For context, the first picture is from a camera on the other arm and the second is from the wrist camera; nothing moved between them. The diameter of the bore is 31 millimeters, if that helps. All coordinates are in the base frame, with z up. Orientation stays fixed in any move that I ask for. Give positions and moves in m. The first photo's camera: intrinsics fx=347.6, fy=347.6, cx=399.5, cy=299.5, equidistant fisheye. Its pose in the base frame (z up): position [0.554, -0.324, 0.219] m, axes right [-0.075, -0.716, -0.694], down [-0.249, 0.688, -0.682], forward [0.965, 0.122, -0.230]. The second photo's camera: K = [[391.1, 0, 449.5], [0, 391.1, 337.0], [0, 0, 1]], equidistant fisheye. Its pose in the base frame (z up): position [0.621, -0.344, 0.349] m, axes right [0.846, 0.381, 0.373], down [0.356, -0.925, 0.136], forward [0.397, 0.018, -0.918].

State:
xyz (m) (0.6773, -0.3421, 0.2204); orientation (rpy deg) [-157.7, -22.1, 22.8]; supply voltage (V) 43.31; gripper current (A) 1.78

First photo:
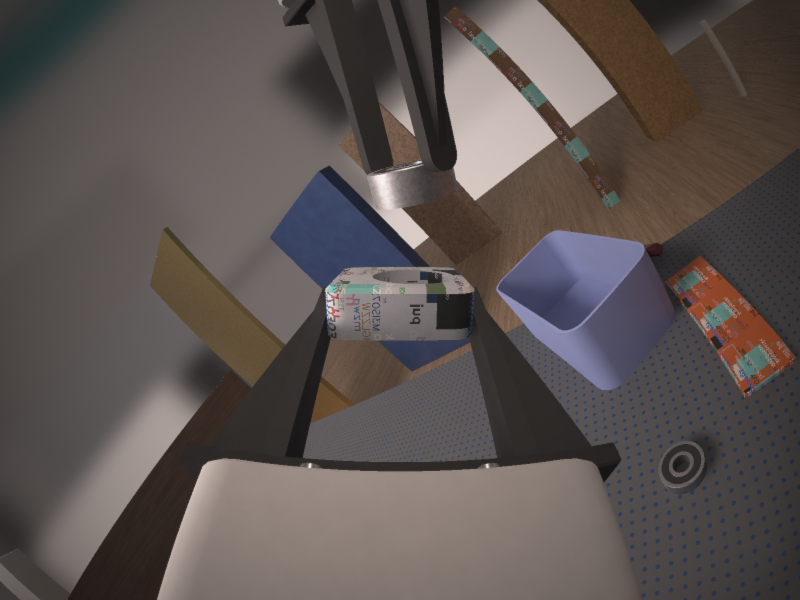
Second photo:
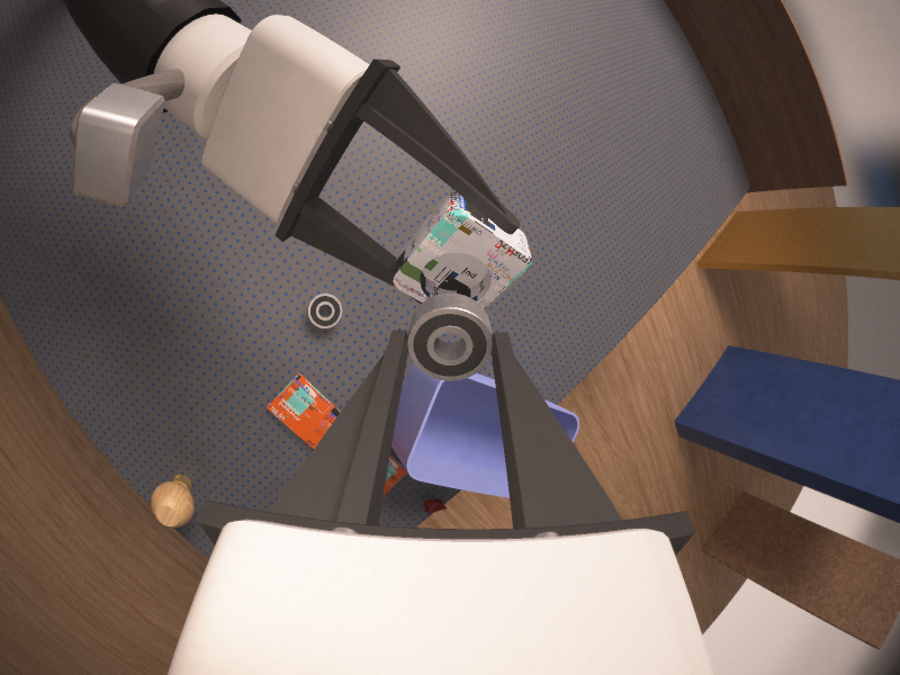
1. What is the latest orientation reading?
[-157.7, -22.1, 22.8]
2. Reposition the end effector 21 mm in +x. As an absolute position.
(0.6983, -0.3421, 0.2204)
